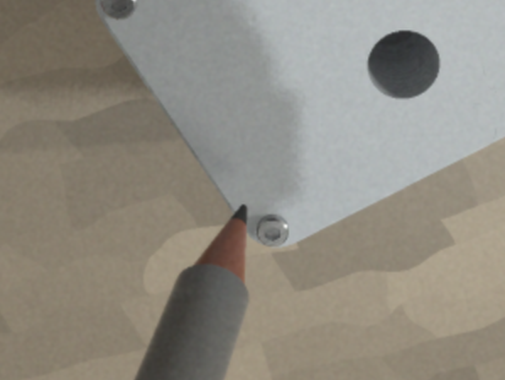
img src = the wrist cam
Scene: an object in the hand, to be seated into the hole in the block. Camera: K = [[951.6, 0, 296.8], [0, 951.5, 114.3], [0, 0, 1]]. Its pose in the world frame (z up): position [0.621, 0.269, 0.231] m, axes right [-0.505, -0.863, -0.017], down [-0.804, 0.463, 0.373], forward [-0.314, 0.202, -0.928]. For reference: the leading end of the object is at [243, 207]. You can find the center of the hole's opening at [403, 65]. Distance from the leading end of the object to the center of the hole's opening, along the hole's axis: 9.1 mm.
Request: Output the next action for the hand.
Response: Tilt the object's rear end 10 deg to the right and 11 deg toward the viewer, pivoting on its leading end. Shift the object 30.6 mm to the right and 24.5 mm toward the viewer. Then push it straight in.

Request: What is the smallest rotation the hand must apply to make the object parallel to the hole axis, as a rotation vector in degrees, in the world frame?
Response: [14, 5, 0]

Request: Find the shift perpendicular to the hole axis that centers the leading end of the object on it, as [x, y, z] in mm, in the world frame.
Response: [6.8, -38.6, 0.0]

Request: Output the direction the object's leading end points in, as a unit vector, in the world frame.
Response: [0.08, -0.24, -0.97]
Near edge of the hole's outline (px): [404, 30]
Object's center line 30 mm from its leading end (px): [201, 321]
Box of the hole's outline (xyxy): [367, 30, 439, 98]
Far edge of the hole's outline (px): [403, 99]
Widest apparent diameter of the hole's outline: 73 px
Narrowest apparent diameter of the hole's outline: 68 px
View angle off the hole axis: 20 deg
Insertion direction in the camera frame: [0.02, -0.37, 0.93]
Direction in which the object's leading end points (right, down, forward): [0.18, -0.54, 0.82]
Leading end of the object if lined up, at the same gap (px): [407, 81]
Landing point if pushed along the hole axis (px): [247, 185]
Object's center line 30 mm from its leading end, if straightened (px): [230, 293]
